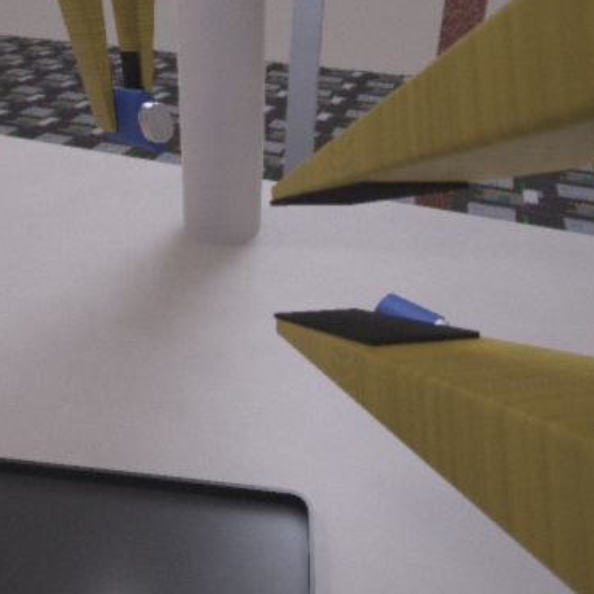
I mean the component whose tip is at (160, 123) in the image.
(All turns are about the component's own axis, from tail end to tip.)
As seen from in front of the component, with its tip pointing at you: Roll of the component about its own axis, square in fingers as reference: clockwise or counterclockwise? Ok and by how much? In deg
13 degrees counterclockwise
